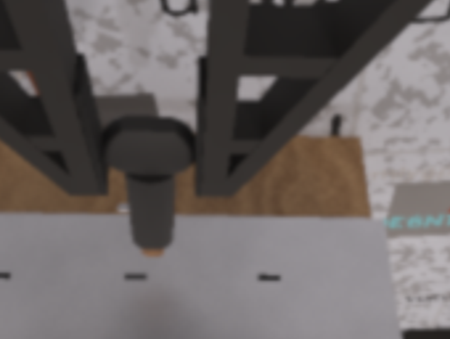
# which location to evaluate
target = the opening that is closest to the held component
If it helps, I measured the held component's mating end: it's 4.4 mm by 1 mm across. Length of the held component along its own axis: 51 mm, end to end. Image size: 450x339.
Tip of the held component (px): (153, 255)
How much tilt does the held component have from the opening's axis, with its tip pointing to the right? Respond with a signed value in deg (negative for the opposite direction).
0
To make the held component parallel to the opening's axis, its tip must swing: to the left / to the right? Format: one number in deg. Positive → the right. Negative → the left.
0
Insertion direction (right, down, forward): [-0.07, 0.46, 0.89]
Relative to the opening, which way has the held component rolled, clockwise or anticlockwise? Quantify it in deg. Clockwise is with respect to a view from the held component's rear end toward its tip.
Can't tell exactly from this view: somewhere between 19° clockwise and 14° anticlockwise. A closer look or another angle would help.
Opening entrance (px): (135, 276)
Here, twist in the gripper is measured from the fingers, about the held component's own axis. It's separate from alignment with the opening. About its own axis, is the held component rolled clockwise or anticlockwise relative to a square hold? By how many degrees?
Hard to tell from this view: probably between 21° clockwise and 13° anticlockwise. I'd look again from closer, or from another side.
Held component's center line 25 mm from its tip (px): (151, 204)
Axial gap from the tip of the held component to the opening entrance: 9.9 mm
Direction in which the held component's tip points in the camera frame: [-0.09, 0.35, 0.93]
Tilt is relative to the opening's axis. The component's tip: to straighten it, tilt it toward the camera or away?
Toward, by 7°.
